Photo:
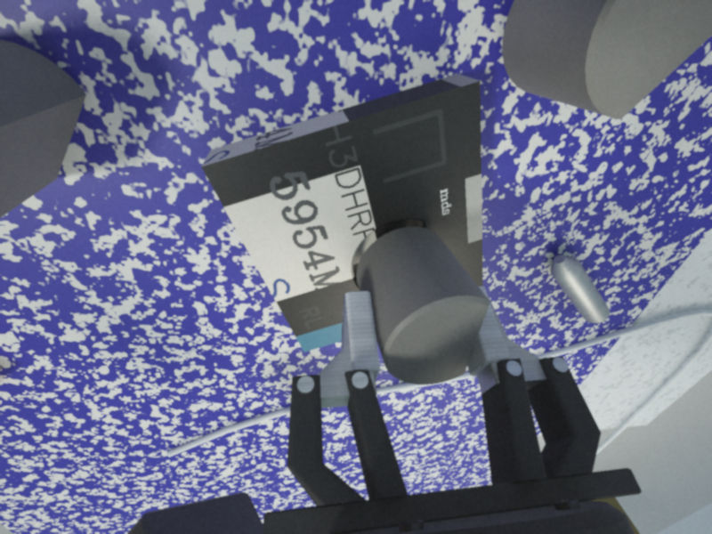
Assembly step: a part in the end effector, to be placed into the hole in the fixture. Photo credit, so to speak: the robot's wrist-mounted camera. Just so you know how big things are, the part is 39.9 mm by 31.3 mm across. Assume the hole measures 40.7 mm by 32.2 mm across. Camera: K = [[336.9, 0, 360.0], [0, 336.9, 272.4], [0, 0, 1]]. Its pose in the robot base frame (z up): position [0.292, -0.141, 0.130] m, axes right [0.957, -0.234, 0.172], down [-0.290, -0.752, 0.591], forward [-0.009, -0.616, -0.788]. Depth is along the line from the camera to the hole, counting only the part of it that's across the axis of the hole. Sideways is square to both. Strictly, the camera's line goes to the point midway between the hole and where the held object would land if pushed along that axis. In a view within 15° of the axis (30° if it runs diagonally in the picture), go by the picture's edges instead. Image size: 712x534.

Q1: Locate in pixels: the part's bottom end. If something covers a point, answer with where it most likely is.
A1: (402, 268)
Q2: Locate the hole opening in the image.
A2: (400, 263)
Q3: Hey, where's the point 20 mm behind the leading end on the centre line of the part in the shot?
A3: (419, 299)
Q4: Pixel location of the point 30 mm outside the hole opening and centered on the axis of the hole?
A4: (423, 312)
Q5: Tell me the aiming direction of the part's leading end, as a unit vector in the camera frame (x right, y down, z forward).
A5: [-0.21, -0.58, 0.79]
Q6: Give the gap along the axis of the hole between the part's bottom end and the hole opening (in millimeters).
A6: 3
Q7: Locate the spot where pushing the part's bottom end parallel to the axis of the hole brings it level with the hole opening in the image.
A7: (400, 263)
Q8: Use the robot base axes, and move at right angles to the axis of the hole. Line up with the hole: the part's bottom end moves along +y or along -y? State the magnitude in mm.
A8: 0 mm
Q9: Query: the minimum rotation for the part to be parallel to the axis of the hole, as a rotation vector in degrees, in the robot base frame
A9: [0, -2, 0]
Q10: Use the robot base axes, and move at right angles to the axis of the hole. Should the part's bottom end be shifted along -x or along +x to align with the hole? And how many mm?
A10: 0 mm
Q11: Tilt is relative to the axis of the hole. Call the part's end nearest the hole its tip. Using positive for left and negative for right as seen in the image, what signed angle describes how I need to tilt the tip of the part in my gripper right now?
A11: -2.1°
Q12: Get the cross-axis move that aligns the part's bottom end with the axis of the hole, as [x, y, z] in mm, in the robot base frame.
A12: [0.0, 0.1, 0.0]
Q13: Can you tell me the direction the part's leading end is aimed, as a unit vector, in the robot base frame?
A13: [-0.04, 0.00, -1.00]
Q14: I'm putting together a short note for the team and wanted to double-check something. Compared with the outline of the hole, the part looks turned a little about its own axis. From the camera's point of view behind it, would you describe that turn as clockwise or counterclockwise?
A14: Clockwise
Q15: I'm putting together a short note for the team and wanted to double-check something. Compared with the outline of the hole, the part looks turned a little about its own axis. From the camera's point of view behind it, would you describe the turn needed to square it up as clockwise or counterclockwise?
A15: Counterclockwise
